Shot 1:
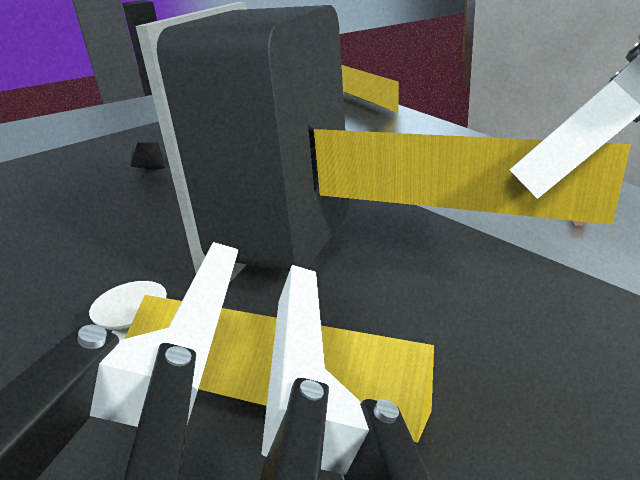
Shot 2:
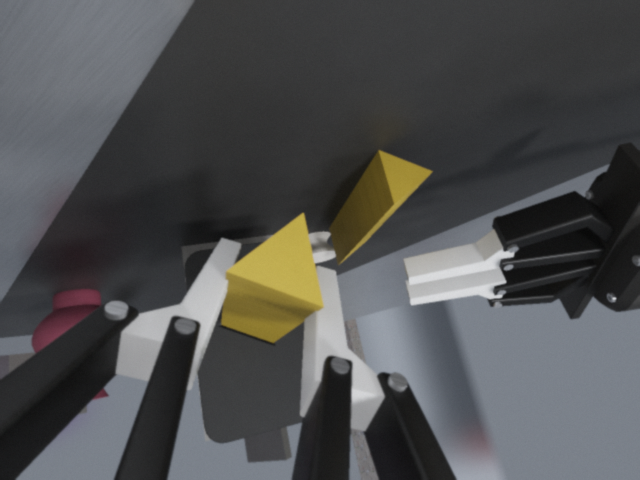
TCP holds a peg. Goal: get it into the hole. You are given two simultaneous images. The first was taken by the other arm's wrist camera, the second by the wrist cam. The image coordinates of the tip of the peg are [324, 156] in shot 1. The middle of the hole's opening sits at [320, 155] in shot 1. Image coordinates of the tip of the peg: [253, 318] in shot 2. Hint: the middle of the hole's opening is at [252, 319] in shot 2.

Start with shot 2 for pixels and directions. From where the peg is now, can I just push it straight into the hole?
Yes. It's lined up and straight, so guide it straight in.

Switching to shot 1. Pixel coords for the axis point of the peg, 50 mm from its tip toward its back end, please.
[447, 164]

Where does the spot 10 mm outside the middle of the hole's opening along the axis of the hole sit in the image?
[343, 157]

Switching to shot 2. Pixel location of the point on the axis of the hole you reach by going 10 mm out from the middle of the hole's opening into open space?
[254, 316]

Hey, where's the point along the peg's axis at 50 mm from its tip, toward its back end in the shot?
[263, 300]

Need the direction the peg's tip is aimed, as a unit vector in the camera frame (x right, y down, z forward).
[-0.24, 0.33, 0.92]

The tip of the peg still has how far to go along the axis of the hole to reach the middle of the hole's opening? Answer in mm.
1.8 mm

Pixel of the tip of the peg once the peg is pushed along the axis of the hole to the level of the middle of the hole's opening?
[252, 319]

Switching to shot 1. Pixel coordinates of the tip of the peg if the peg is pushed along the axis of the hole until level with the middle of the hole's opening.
[320, 155]
